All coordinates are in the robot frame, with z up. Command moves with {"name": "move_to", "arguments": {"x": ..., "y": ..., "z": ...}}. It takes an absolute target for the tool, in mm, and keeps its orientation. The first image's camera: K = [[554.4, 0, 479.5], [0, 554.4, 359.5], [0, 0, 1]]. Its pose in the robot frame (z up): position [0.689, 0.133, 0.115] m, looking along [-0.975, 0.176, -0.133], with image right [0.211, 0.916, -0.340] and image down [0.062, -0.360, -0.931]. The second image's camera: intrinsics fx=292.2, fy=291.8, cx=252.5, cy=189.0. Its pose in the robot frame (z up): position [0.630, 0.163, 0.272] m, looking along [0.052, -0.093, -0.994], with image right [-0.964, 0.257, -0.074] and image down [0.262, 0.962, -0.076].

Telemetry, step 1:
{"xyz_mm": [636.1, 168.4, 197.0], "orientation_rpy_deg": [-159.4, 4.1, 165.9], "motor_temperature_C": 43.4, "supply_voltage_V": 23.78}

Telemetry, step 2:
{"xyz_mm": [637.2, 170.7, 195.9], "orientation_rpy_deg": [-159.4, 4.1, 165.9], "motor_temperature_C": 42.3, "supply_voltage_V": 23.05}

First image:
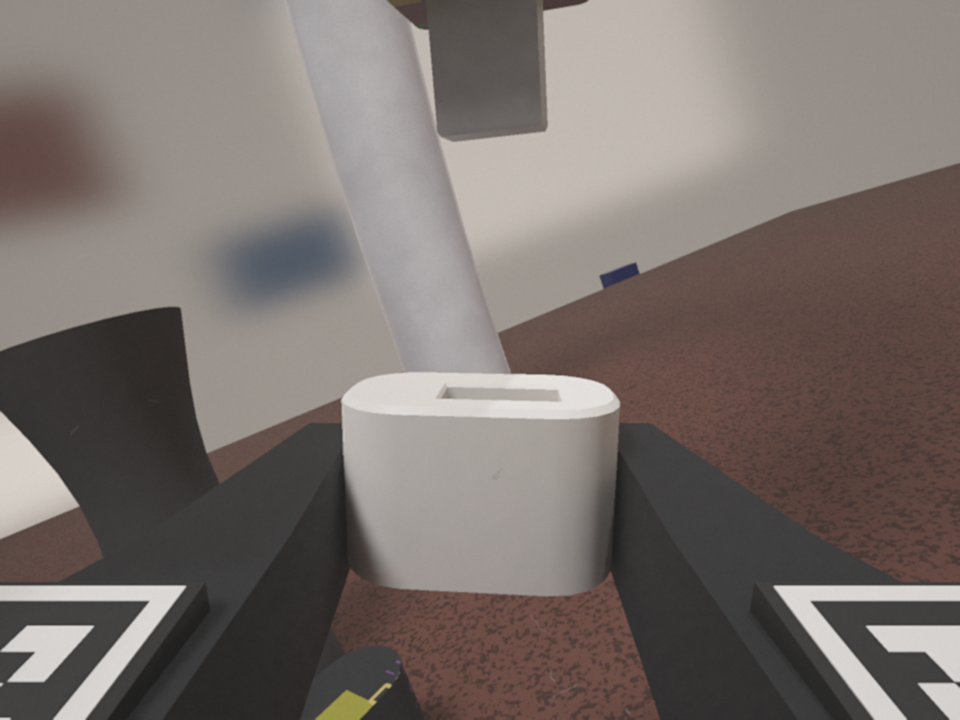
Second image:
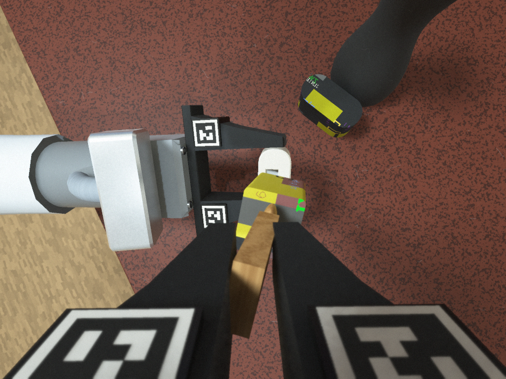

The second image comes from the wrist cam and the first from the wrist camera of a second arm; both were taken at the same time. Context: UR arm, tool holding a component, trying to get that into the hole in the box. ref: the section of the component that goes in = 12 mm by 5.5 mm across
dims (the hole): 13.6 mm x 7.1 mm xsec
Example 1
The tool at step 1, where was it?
[636.1, 168.4, 197.0]
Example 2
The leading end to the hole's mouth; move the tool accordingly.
{"name": "move_to", "arguments": {"x": 638.9, "y": 160.8, "z": 167.7}}
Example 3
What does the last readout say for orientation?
[-159.4, 4.1, 165.9]
